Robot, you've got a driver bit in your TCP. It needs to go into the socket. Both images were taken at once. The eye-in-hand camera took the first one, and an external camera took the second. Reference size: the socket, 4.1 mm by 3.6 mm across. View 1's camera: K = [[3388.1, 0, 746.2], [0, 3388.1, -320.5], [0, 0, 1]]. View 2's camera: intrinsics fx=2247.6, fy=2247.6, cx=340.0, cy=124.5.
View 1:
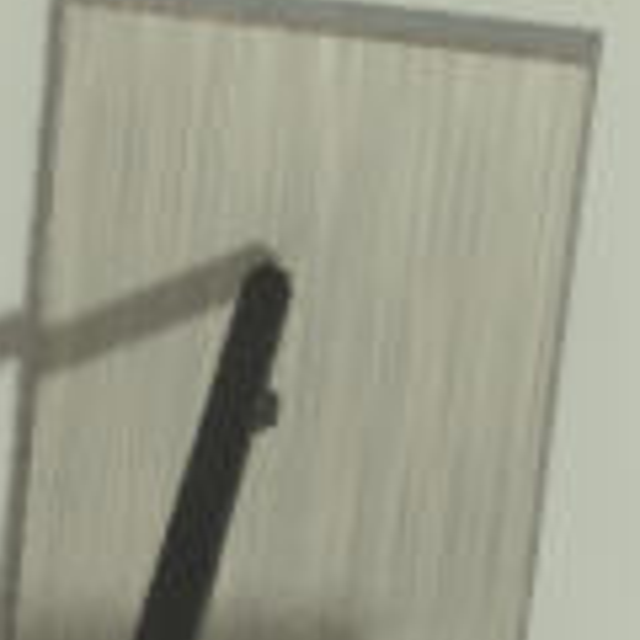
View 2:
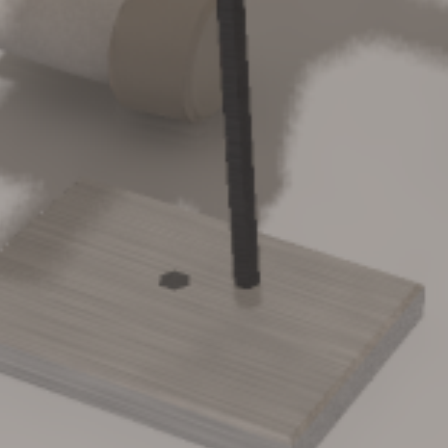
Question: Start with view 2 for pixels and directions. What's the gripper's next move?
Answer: Tilt the driver bit's back end 3 degrees right, pivoting on its tip. Twist it 7 degrees clockwise, as seen from its back end. Shift the driver bit 8.6 mm left and 5.7 mm away from the camera. Then push it straight in.
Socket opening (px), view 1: [251, 407]
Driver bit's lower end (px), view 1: [269, 284]
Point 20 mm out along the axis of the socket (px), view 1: [207, 555]
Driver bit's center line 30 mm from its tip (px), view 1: [196, 535]
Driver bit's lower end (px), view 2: [246, 282]
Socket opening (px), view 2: [174, 280]
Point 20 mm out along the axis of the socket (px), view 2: [172, 140]
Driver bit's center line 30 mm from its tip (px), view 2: [233, 59]
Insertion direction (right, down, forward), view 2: [-0.03, 0.85, 0.53]
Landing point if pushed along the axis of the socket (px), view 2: [246, 307]
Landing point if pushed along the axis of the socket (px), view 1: [276, 261]
